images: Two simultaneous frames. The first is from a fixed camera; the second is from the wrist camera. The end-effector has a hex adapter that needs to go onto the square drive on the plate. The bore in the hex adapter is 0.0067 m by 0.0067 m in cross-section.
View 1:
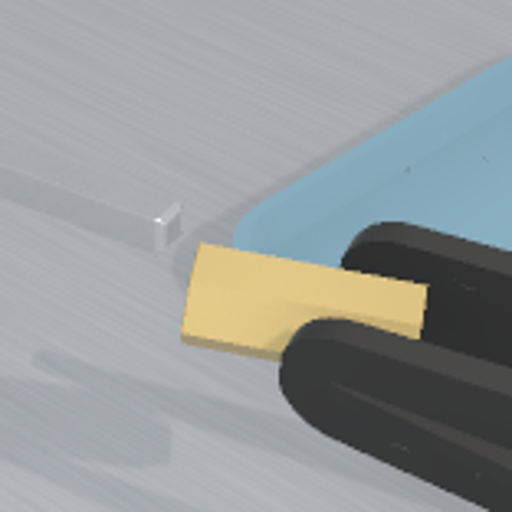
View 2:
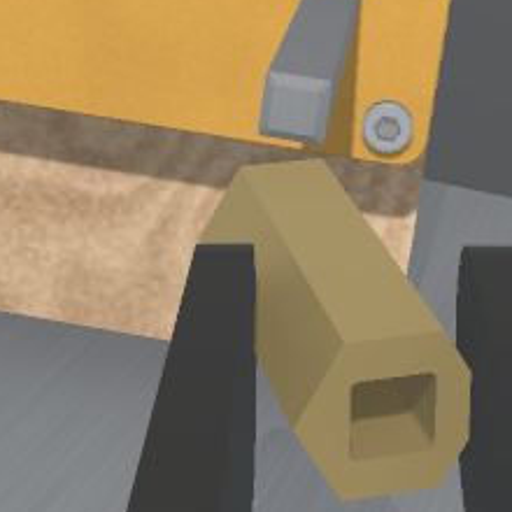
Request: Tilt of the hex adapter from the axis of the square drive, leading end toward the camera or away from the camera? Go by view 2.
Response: Toward

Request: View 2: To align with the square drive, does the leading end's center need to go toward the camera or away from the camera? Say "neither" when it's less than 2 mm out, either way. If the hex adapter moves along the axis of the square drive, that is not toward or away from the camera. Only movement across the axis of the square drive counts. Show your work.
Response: View 2: leading end at [280, 227], square drive at [293, 110]
View 1: leading end at [189, 293], square drive at [173, 229]
Let g be the gap along the axis, d the offset away from view 2's camera, and s the offset to the right in view 2
s ≈ 2.2 mm
In view 2 it looks 10.7 mm out along the axis: 0.25 g + 0.97 d - 0.03 s = 10.7
In view 1 it looks 5.4 mm out along the axis: 0.91 g + 0.21 d + 0.35 s = 5.4
Solving: g = 2.7 mm, d = 10.4 mm
Answer: Toward

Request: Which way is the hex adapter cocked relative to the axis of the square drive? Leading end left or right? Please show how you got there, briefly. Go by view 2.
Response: Leading end at [280, 227]
30 mm back along its center line: [379, 394]
If it were straight, that would be at [243, 347]
The difference has a component of 145.5 px right
At about 13.15 px/mm, that's 145.5 / 13.15 = 11.1 mm
Its tail end leans asin(11.1 / 30) = 22° that way, so its leading end points left
Answer: Left

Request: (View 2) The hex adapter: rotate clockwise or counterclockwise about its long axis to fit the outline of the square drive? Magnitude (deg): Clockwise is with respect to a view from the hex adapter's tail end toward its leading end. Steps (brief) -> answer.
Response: Across its leading end, its midline runs from [203, 236] to [355, 219]
Matched to the square drive, that would run from [204, 225] to [354, 229]
So it's rolled about 9° counterclockwise
Answer: Clockwise, 9°

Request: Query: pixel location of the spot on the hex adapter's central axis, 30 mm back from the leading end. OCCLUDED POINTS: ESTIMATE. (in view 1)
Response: [395, 332]

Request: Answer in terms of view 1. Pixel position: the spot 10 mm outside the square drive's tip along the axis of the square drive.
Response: [234, 252]

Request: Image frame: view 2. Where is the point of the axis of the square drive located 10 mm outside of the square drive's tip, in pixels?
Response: [284, 137]

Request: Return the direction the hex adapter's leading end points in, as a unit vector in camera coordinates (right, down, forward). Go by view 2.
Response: [-0.23, -0.30, 0.93]

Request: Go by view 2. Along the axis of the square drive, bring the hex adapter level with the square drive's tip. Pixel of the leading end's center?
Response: [282, 219]

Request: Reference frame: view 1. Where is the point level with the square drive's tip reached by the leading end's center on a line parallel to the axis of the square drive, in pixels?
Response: [173, 287]

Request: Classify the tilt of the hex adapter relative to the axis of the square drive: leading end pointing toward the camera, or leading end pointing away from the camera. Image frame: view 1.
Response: Toward

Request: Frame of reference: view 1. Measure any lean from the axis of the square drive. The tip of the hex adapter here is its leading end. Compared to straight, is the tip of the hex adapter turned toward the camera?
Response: Yes
